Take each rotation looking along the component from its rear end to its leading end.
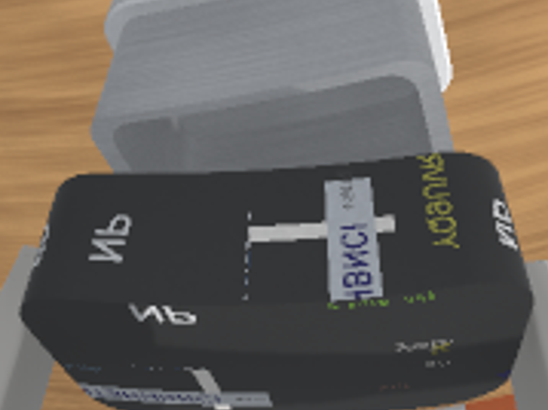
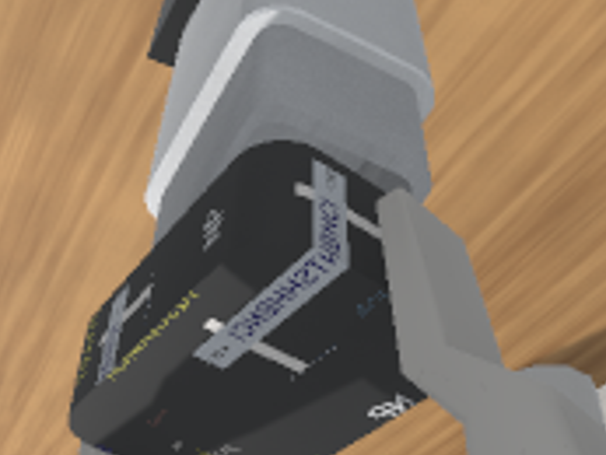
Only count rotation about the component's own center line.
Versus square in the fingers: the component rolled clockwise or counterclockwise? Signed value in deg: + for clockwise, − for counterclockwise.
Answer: -8
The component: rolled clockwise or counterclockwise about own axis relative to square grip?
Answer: counterclockwise
